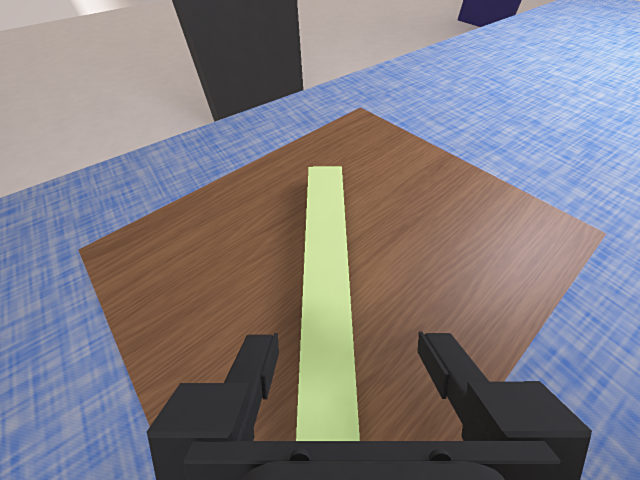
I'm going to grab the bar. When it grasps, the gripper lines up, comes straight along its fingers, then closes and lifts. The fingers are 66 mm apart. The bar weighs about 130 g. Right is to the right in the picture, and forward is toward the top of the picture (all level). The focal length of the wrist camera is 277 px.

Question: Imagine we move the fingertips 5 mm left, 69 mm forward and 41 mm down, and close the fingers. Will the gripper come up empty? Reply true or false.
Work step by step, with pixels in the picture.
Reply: Open fingertips: (288, 264) and (377, 263)
Their height above the table: 15 mm
Way in: clear.
The fingers overlap it by 13 mm from their tips.
Width at the pads: 31 mm
Once gripped, the pads press on it head-on.
Weight: about 130 g
Center of mass: (326, 276)
The pads can hold that.
Answer: false
